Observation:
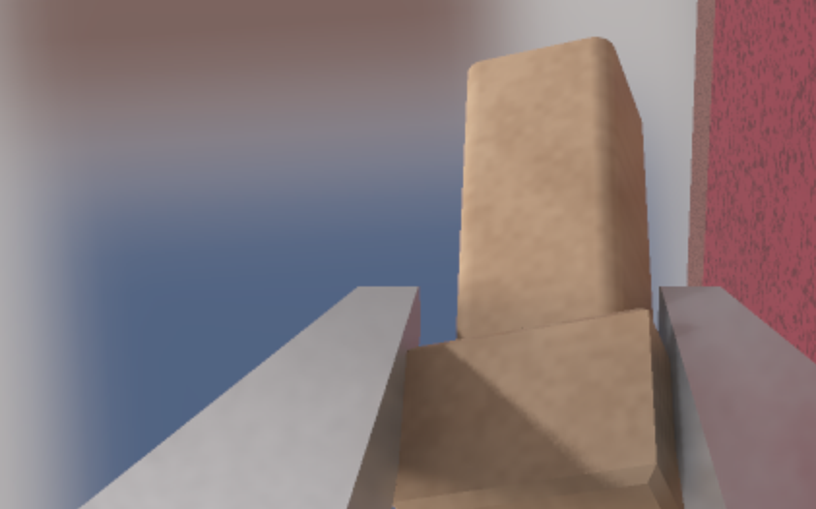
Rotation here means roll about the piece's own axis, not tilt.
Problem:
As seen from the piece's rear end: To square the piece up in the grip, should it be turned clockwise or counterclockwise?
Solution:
clockwise

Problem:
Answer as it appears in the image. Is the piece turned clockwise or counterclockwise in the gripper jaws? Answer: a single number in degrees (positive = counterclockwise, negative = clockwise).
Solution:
17

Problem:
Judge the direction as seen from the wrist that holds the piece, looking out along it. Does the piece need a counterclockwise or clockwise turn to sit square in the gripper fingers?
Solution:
clockwise

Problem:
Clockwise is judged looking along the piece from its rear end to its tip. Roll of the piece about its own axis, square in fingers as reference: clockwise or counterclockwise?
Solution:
counterclockwise
